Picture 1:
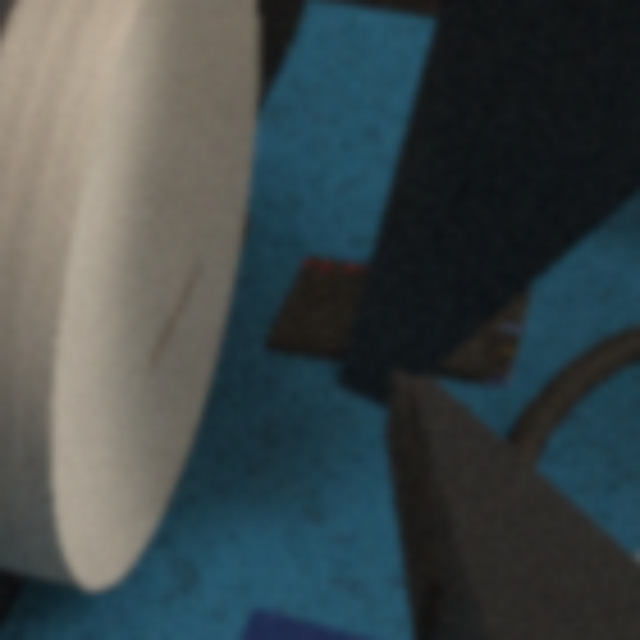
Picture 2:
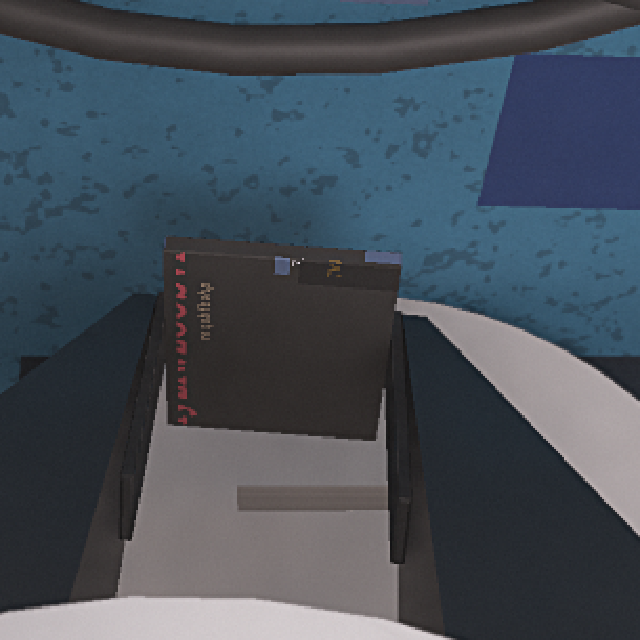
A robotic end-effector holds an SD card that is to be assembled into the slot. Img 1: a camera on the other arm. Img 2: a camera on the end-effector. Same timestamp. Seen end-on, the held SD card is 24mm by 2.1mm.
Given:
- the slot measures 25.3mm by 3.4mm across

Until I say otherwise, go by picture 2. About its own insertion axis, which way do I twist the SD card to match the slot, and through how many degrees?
Counterclockwise, through 6 degrees.
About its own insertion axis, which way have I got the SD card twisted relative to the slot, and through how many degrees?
Clockwise, through 6 degrees.
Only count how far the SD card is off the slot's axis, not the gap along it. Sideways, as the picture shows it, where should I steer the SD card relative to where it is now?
Further right
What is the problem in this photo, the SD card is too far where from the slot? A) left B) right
A
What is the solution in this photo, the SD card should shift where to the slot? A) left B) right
B
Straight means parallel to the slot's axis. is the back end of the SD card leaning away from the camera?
no
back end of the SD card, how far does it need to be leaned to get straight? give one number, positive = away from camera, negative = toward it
+3°
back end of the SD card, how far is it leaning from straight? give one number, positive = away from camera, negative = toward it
-3°
